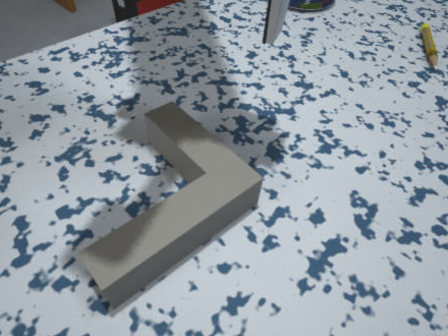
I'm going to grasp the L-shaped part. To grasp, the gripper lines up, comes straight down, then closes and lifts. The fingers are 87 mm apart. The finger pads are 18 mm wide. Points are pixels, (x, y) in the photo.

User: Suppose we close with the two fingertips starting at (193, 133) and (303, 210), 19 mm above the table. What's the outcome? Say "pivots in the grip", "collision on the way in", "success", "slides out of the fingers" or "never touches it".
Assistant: collision on the way in
